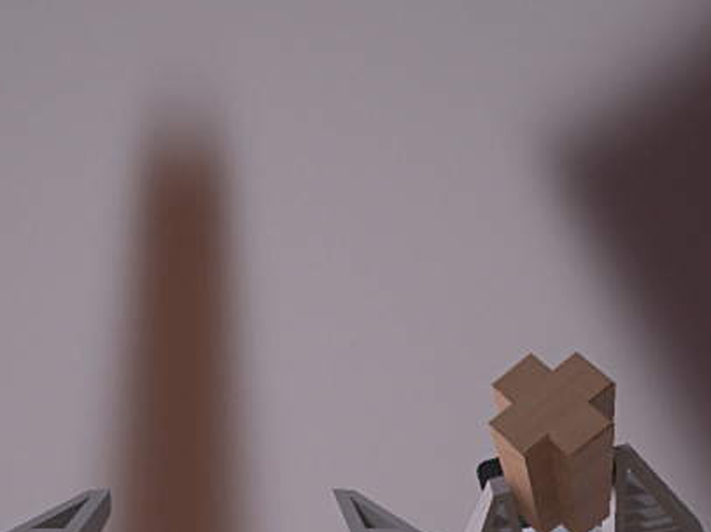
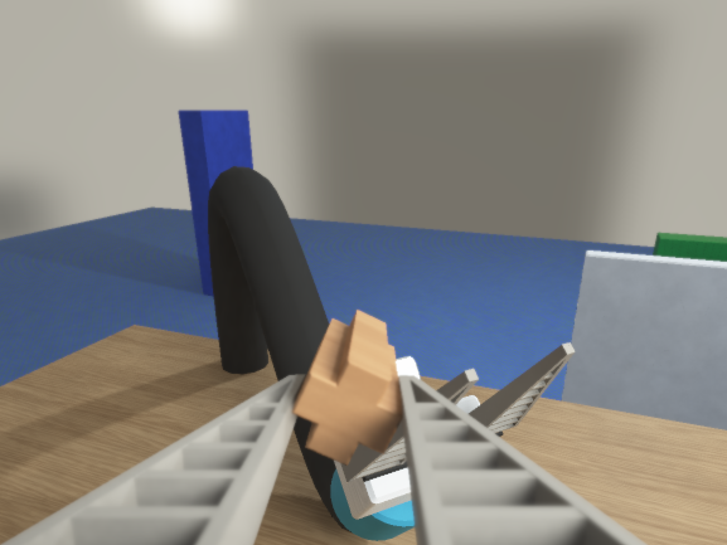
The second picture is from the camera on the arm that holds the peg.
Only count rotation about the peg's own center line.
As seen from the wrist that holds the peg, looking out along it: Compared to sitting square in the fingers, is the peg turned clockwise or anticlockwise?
clockwise

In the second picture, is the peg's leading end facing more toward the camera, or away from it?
away

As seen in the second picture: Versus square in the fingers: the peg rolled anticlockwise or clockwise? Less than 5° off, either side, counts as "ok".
clockwise

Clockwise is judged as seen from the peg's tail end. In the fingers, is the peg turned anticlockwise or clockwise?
clockwise

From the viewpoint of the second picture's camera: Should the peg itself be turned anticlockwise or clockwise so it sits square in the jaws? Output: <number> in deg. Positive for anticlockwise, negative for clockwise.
26
